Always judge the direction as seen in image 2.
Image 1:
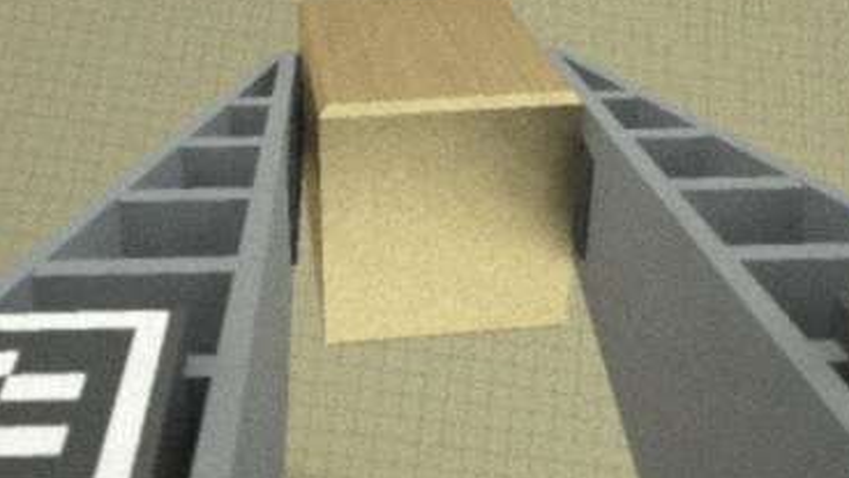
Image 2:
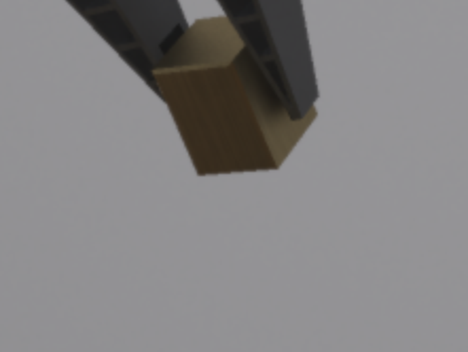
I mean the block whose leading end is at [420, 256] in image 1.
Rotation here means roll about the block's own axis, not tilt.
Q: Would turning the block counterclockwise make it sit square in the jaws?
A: Yes
